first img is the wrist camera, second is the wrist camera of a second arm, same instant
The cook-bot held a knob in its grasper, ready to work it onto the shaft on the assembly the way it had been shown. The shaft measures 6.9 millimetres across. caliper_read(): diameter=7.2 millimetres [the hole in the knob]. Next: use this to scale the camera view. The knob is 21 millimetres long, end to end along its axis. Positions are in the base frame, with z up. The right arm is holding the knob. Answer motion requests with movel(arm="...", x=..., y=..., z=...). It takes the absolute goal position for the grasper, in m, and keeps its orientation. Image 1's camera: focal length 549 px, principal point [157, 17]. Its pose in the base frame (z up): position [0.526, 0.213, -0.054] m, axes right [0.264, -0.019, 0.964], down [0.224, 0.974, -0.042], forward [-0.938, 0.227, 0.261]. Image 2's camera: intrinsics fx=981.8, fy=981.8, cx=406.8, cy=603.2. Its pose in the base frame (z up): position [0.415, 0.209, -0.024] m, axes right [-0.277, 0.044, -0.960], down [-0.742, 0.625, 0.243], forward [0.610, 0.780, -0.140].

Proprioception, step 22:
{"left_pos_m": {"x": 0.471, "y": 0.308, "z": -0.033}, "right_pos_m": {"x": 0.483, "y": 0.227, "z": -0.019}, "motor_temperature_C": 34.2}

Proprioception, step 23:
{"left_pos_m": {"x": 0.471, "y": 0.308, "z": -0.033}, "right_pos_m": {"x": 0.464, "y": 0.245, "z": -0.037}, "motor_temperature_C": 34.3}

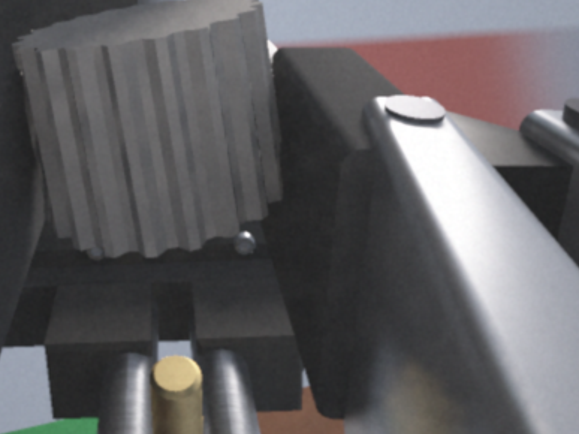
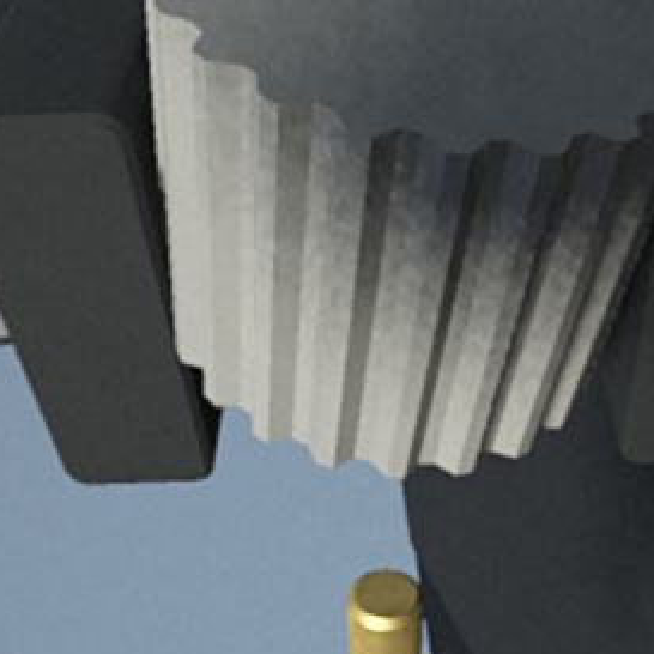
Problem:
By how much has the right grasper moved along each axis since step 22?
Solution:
{"x": -0.019, "y": 0.018, "z": -0.018}
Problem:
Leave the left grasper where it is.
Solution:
movel(arm="left", x=0.471, y=0.308, z=-0.033)
